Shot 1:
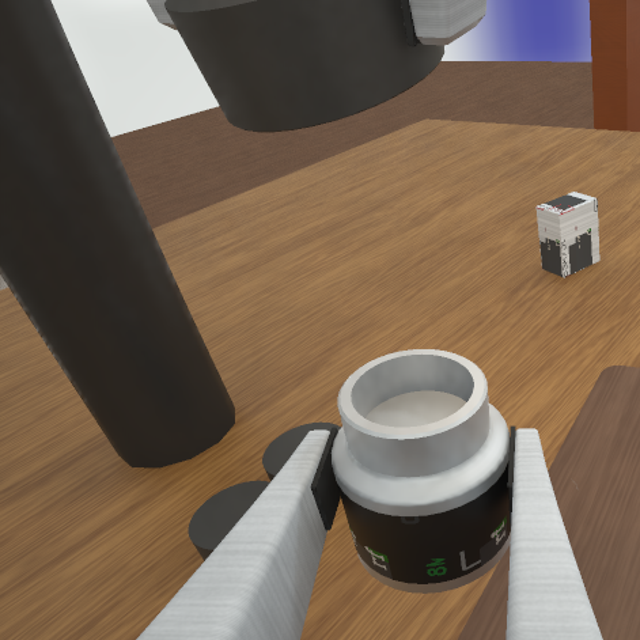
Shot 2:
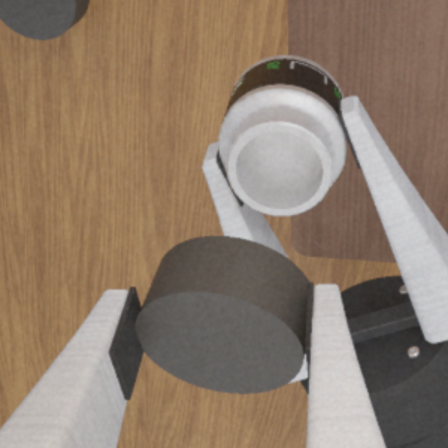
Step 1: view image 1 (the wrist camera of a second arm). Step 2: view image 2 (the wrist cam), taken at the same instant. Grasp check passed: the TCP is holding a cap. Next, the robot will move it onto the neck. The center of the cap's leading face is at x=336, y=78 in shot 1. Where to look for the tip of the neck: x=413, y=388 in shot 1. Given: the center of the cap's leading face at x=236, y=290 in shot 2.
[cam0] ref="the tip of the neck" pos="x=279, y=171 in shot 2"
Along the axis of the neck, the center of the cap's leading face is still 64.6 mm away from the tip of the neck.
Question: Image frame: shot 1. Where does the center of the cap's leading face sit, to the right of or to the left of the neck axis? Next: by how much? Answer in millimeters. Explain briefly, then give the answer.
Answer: Leading end at x=336, y=78, neck at x=413, y=388
Gap along the axis ≈ 64.6 mm
Pushed straight on, it lands at x=392, y=380
Its miss has a component of 19.0 px left
Scale that way ≈ 4.35 px/mm
Offset = 19.0 / 4.35 = 4.4 mm
=> 4.4 mm left
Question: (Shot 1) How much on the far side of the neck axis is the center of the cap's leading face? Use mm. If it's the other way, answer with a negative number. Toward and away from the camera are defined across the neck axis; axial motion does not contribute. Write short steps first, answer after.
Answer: Shot 1: leading end at x=336, y=78, neck at x=413, y=388
Shot 2: leading end at x=236, y=290, neck at x=279, y=171
Let g be the gap along the axis, d the offset away from shot 1's camera, and s the offset to the right in shot 1
s ≈ -4.4 mm
In shot 1 it looks 55.0 mm out along the axis: 0.81 g + 0.59 d + 0.01 s = 55.0
In shot 2 it looks 30.6 mm out along the axis: 0.48 g - 0.62 d - 0.62 s = 30.6
Solving: g = 64.4 mm, d = 4.9 mm
=> +4.9
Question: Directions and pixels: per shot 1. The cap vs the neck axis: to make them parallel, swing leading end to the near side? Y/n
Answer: yes
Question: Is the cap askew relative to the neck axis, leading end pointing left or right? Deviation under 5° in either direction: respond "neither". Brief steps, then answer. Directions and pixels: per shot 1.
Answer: Leading end at x=336, y=78
10 mm back along its center line: x=310, y=14
If it were straight, that would be at x=324, y=11
The difference has a component of 14.2 px left
At about 6.37 px/mm, that's 14.2 / 6.37 = 2.2 mm
Its tail end leans asin(2.2 / 10) = 13° that way, so its leading end points right
=> right
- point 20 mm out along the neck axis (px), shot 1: x=400, y=312
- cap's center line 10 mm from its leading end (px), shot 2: x=227, y=322
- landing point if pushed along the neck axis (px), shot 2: x=260, y=168
